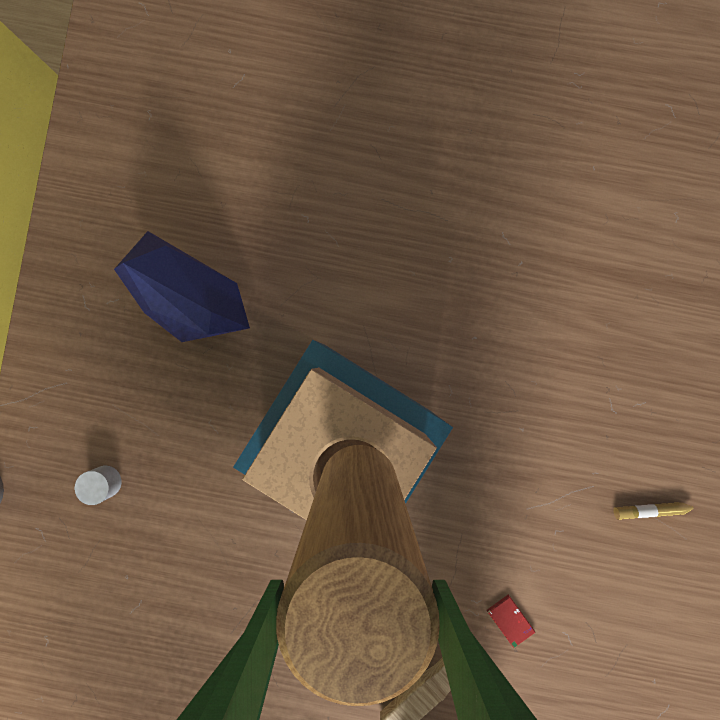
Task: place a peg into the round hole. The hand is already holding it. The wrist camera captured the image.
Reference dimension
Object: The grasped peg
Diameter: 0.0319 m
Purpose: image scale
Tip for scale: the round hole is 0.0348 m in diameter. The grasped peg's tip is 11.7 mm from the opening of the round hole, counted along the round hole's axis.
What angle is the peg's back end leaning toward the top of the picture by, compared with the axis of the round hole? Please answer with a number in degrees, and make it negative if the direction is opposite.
0
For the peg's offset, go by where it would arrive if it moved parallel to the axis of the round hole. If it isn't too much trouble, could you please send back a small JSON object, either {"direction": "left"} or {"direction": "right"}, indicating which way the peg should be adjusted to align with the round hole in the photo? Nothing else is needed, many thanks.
{"direction": "left"}
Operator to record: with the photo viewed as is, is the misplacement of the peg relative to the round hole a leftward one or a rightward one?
Rightward
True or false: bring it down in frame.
True
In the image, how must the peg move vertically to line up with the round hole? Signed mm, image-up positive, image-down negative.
-2 mm
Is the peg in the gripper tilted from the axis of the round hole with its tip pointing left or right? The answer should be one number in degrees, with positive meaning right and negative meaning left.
0
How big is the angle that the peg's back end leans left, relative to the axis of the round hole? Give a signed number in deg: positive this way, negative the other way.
0
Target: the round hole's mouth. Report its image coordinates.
[351, 478]
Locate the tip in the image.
[359, 481]
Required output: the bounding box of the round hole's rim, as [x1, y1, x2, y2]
[312, 440, 389, 517]
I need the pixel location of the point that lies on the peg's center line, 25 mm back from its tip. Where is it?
[358, 499]
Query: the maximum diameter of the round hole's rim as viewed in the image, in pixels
77 px
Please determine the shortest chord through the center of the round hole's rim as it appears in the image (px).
77 px
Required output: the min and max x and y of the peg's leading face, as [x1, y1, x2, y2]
[326, 448, 391, 514]
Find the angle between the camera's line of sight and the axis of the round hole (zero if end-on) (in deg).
14°
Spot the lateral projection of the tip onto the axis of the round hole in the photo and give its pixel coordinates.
[350, 485]
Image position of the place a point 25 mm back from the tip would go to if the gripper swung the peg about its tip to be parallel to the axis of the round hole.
[358, 498]
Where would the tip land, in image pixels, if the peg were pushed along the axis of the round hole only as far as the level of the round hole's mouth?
[359, 474]
